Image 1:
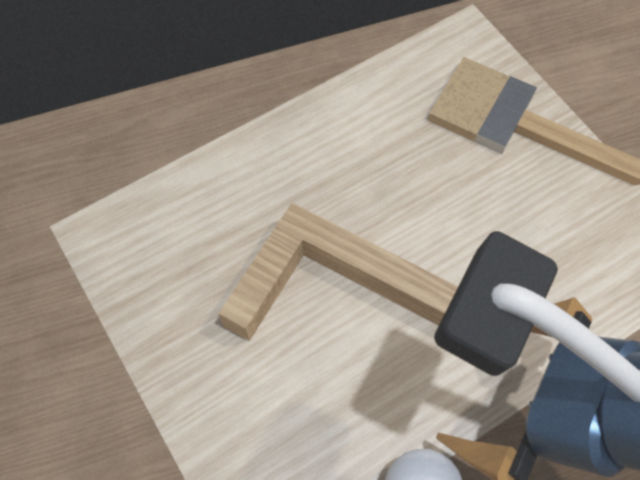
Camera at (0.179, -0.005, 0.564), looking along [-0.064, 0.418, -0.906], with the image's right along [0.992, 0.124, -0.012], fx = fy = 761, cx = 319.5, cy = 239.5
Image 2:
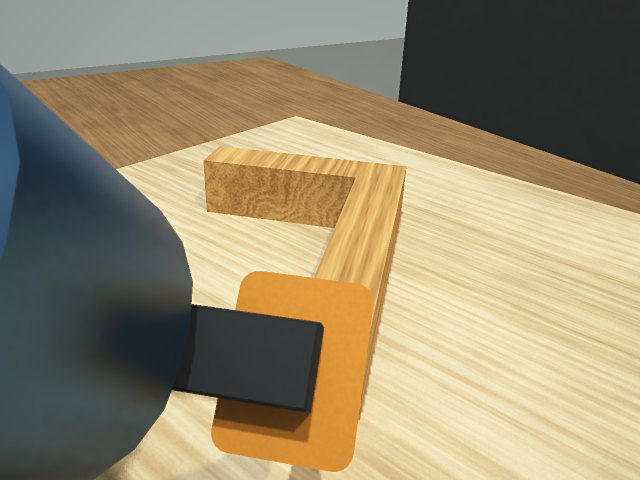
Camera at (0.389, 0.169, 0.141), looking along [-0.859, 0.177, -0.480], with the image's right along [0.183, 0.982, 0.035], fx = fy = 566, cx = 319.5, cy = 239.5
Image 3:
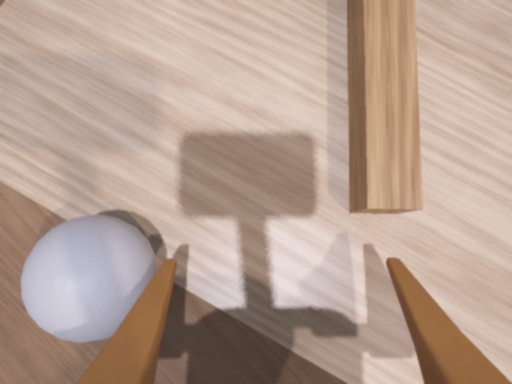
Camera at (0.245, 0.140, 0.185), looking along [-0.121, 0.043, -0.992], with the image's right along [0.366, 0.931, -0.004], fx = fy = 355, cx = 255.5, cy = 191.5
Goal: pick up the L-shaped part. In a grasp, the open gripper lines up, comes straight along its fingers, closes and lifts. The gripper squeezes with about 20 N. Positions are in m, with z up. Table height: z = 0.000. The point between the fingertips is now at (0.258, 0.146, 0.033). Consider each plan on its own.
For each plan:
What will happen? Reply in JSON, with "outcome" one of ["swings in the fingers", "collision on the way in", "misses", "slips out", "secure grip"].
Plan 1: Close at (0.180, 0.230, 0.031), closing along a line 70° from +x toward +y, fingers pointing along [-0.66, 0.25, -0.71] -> {"outcome": "slips out"}
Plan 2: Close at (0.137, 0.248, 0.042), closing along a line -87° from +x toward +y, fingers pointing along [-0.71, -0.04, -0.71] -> {"outcome": "misses"}
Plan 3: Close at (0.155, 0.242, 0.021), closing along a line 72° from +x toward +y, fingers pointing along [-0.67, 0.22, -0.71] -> {"outcome": "secure grip"}
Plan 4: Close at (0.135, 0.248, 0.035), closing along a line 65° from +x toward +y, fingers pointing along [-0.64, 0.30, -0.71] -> {"outcome": "misses"}
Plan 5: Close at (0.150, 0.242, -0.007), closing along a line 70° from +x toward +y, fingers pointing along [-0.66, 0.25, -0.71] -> {"outcome": "collision on the way in"}
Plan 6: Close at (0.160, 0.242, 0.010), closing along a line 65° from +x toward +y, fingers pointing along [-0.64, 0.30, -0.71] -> {"outcome": "secure grip"}
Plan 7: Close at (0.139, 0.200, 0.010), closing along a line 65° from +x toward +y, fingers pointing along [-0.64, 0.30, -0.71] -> {"outcome": "collision on the way in"}
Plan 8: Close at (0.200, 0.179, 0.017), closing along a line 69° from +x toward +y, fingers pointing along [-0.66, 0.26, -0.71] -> {"outcome": "collision on the way in"}
